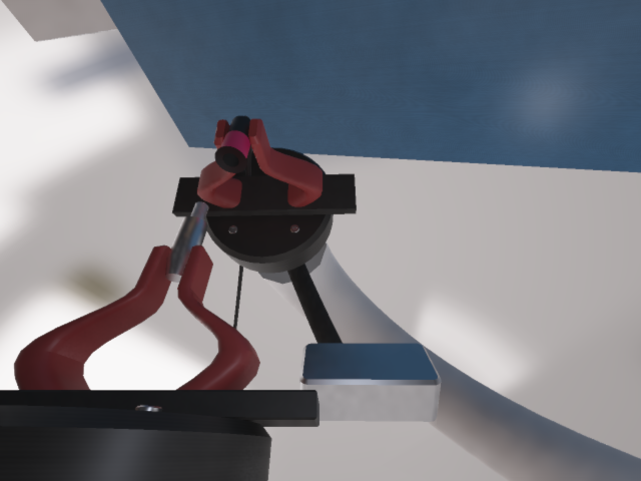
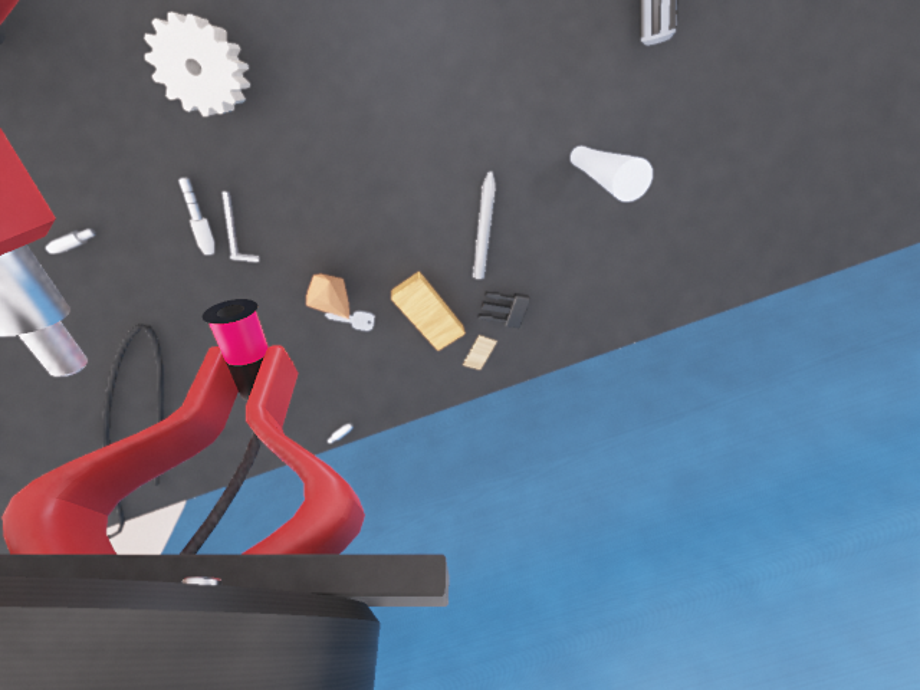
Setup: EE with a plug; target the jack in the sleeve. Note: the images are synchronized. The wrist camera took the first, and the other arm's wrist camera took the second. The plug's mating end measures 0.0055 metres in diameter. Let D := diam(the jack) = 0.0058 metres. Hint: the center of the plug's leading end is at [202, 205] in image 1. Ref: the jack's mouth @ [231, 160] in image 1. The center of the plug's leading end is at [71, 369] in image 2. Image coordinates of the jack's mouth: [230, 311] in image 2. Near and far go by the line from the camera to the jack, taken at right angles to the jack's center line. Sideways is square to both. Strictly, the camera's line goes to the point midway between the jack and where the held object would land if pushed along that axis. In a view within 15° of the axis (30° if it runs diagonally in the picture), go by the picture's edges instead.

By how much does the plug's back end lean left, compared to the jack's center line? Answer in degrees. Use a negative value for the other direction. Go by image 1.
-1

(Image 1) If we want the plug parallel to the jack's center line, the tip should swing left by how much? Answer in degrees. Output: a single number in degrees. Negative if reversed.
-1

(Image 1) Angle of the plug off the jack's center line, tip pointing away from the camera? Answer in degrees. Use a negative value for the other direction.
-1

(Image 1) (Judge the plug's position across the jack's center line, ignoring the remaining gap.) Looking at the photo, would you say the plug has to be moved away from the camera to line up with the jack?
No

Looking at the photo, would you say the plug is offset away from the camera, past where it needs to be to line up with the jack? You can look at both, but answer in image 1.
Yes

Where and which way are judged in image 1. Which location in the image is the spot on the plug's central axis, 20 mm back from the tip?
[188, 241]

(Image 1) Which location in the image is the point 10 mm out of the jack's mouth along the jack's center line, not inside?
[224, 177]

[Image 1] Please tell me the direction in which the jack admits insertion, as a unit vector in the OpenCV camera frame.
[0.01, -0.77, 0.63]

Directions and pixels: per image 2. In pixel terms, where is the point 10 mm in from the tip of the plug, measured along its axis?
[37, 324]

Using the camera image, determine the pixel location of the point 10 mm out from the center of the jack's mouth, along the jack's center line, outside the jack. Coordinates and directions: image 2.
[215, 270]

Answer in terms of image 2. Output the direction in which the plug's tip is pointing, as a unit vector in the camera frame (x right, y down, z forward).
[-0.01, 0.80, 0.60]

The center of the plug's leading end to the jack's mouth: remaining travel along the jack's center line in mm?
0.2 mm

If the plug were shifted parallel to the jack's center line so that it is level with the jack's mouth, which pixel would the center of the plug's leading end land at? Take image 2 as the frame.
[72, 370]

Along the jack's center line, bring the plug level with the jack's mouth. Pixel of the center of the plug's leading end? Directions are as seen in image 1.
[202, 204]

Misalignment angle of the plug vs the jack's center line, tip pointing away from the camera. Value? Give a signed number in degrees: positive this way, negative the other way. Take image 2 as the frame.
2
